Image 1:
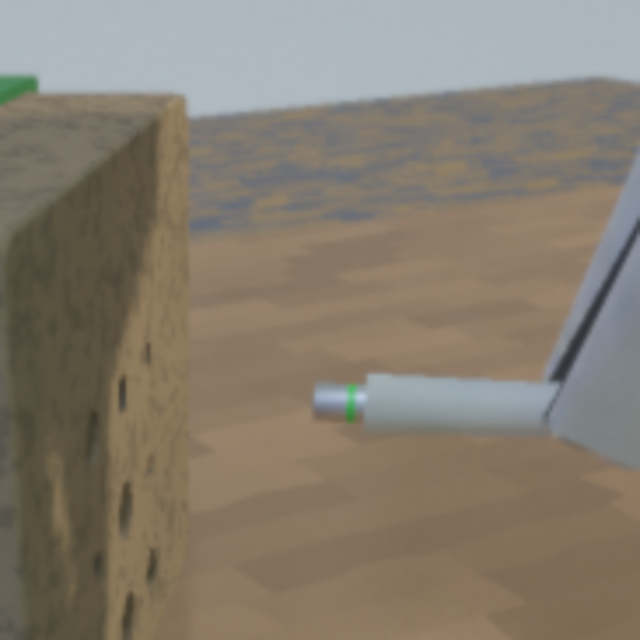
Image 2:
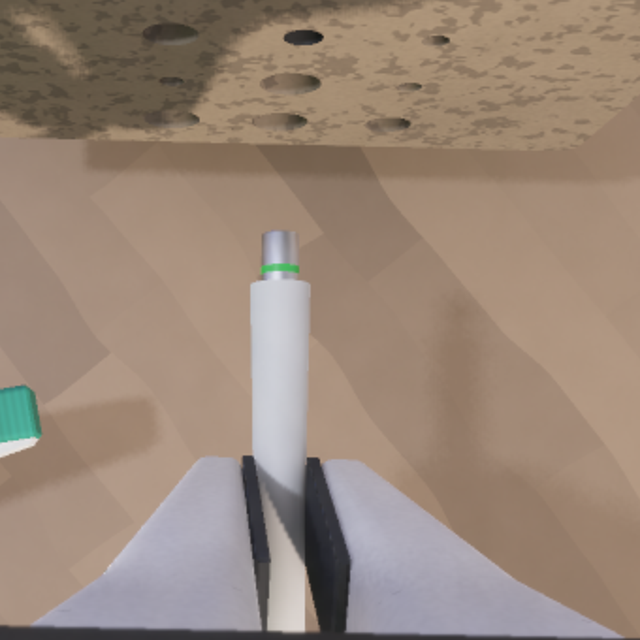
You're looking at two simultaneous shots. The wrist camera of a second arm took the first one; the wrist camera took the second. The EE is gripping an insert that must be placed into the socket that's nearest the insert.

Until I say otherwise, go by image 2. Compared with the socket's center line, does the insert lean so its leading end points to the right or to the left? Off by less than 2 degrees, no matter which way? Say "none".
none
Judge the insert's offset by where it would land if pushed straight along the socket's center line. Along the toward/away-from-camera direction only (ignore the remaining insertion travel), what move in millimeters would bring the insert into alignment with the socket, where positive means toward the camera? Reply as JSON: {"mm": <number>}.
{"mm": -1.1}
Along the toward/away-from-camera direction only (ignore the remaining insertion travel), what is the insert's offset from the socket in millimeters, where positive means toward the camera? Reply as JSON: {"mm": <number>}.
{"mm": 1.1}
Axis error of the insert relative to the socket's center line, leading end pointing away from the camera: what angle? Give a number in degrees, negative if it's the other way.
+1
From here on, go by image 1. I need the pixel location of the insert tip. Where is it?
(314, 402)
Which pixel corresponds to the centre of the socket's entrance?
(122, 394)
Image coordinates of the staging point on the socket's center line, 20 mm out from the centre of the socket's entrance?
(298, 402)
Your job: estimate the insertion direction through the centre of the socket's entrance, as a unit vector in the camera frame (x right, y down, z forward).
[-0.98, -0.08, 0.18]
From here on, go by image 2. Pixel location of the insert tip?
(280, 234)
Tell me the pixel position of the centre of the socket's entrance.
(303, 37)
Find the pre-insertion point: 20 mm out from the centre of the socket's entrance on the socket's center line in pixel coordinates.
(300, 218)
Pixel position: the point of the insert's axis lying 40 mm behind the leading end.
(279, 605)
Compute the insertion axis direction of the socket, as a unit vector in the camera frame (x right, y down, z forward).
[0.02, -1.00, 0.03]
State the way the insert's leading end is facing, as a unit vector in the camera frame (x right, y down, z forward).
[0.01, -1.00, 0.05]
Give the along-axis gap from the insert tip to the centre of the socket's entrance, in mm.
22.1 mm
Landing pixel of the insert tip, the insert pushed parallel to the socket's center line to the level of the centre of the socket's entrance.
(284, 34)
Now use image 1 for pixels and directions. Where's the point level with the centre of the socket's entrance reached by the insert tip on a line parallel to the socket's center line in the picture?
(118, 392)
